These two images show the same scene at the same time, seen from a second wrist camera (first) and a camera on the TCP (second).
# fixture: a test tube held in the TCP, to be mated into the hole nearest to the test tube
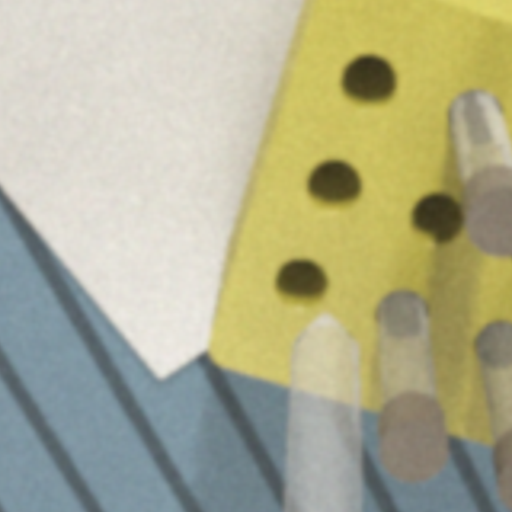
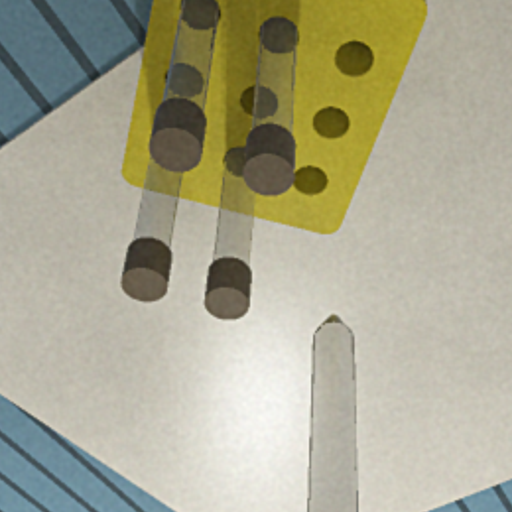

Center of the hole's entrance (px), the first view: x=334, y=186
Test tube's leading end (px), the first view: x=326, y=320
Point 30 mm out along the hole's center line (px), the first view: x=333, y=247
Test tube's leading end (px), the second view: x=333, y=318
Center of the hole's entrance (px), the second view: x=331, y=123
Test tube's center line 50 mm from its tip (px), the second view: x=332, y=485
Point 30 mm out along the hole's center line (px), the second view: x=330, y=198
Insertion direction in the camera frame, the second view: [-0.02, -0.77, 0.64]
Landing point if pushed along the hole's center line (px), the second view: x=334, y=133
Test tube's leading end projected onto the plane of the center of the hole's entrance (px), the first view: x=329, y=169
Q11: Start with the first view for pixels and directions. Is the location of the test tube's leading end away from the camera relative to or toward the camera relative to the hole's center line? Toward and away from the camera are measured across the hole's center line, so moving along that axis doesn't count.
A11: Toward
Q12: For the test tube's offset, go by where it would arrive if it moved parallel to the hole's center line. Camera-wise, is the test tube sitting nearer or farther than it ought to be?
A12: nearer
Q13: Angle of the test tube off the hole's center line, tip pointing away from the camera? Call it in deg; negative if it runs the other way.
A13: -10
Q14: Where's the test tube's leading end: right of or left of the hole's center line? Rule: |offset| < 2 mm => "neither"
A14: neither
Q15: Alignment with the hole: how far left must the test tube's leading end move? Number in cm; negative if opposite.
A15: -0.08
